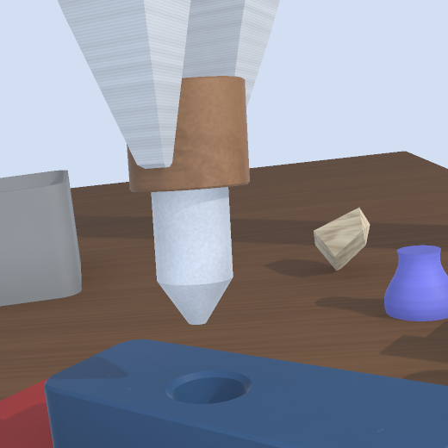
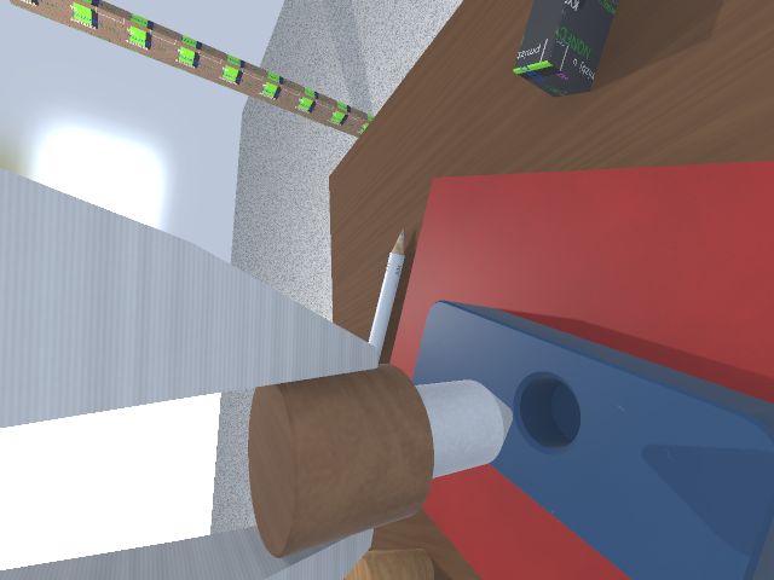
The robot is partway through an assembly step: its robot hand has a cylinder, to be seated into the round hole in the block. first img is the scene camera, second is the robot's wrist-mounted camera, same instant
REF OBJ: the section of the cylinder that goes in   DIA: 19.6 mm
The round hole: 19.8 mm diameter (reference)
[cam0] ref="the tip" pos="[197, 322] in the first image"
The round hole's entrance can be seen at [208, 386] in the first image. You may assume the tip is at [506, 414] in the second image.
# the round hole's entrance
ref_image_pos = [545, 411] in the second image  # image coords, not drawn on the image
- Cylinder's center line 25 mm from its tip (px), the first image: [191, 227]
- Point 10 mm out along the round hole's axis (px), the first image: [204, 350]
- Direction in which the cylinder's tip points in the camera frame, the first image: [0.07, 0.99, 0.13]
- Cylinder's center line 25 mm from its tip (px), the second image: [429, 429]
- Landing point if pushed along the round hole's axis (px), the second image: [548, 412]
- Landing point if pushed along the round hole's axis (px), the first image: [204, 386]
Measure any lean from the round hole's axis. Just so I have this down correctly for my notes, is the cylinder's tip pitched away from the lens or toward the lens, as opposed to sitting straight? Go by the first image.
Toward
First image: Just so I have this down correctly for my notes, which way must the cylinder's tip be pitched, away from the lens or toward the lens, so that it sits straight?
Away
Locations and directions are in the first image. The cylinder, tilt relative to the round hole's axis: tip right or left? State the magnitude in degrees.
3 deg left
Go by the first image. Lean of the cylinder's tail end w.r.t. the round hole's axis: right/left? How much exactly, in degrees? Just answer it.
3 deg right
